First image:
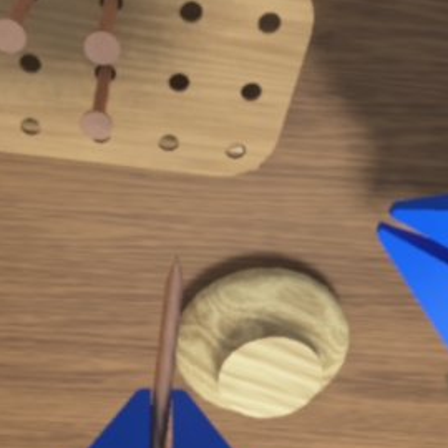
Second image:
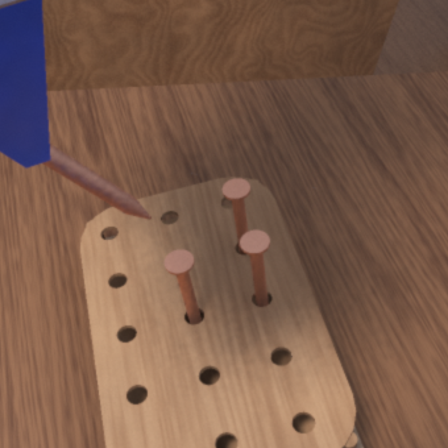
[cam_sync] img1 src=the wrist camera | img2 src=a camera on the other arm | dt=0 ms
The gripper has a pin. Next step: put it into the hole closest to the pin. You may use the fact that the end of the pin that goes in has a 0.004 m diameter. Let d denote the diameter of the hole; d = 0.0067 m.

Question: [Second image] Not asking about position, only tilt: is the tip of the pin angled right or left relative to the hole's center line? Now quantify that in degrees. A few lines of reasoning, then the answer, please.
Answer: Tip at (150, 218)
20 mm back along its center line: (77, 173)
If it were straight, that would be at (128, 148)
The difference has a component of 57.1 px left
At about 5.17 px/mm, that's 57.1 / 5.17 = 11.0 mm
Its rear end leans asin(11.0 / 20) = 33° that way, so its tip points right
Final answer: 33° right
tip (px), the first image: (177, 255)
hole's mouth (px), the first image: (179, 82)
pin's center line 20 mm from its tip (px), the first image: (167, 347)
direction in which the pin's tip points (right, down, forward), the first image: [0.11, -0.95, 0.28]
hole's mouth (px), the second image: (209, 375)
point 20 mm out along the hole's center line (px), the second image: (199, 341)
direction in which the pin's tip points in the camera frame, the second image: [0.65, 0.36, 0.67]
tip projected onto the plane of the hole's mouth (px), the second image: (199, 376)
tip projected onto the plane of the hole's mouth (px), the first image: (175, 90)

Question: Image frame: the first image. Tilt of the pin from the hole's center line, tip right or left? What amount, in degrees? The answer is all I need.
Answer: 7° right

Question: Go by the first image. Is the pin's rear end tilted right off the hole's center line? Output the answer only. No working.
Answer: no

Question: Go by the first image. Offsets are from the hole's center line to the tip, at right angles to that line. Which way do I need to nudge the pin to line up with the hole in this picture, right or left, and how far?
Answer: Right, 1.0 mm

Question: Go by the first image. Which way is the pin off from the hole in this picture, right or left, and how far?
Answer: Left, 1.0 mm
